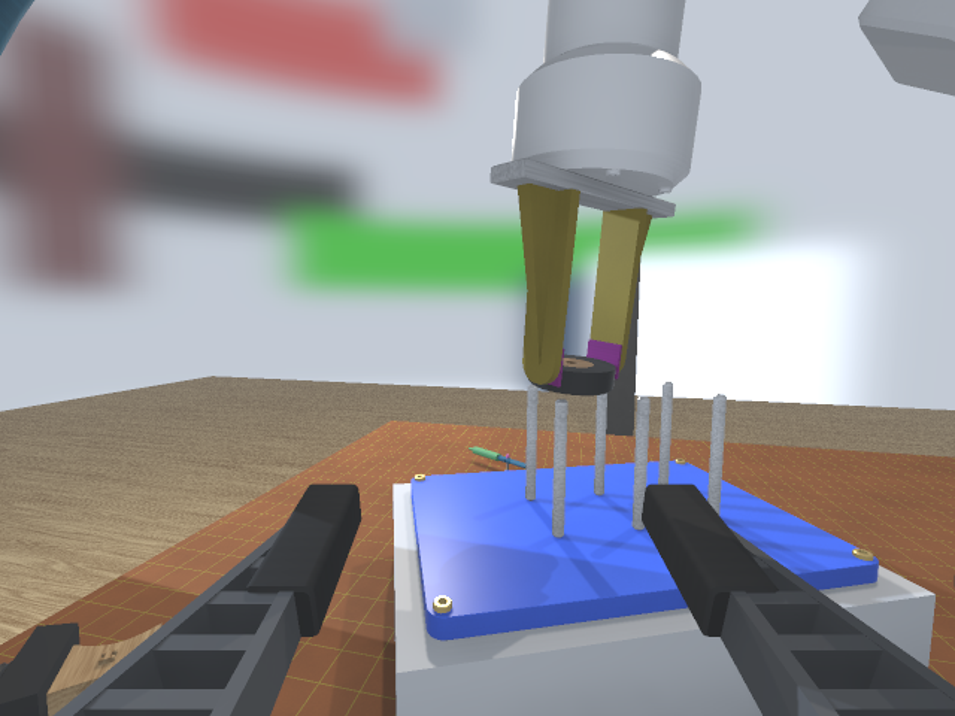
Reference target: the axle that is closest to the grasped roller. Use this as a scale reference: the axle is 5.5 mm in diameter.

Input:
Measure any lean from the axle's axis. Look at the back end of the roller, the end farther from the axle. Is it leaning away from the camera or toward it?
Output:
Toward it
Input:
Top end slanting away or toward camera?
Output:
toward
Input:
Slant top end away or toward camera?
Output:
away
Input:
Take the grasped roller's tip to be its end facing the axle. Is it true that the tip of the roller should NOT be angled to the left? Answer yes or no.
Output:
yes
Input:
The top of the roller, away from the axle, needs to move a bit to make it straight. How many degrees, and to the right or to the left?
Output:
4° to the left
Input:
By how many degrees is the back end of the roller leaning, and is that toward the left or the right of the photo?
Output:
4°, toward the right.
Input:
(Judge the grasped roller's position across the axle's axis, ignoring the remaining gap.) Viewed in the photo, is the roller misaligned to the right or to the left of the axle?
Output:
Right
